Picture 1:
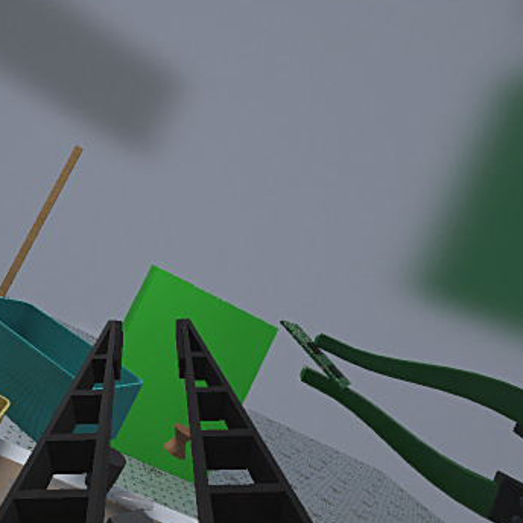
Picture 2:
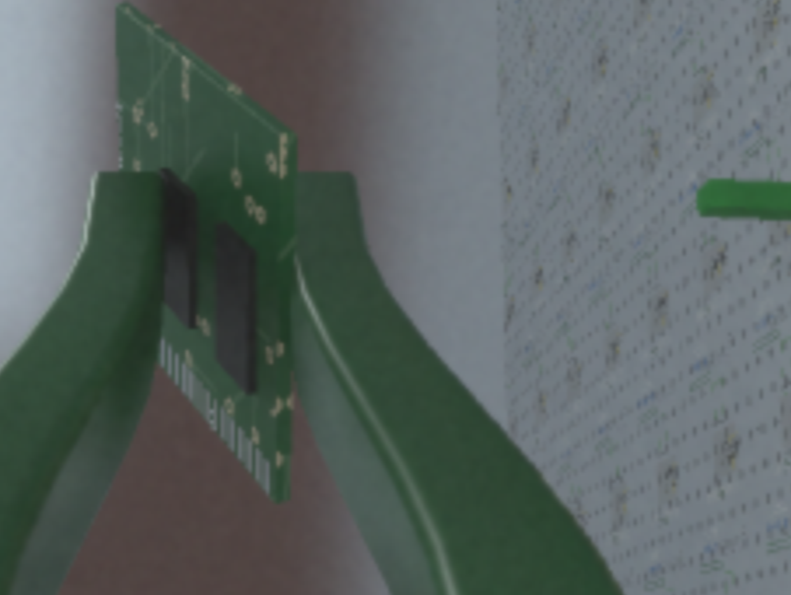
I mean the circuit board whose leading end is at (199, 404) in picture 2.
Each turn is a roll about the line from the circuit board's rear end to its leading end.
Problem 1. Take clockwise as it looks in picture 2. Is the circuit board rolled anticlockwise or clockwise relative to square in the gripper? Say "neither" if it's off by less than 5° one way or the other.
anticlockwise
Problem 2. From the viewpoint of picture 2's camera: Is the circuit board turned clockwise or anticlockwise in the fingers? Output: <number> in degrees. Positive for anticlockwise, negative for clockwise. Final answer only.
+24
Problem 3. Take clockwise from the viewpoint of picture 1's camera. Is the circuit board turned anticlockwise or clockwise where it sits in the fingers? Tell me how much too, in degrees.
clockwise, 24°
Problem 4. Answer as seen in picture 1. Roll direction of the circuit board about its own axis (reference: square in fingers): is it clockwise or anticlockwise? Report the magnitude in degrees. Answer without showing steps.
clockwise, 24°
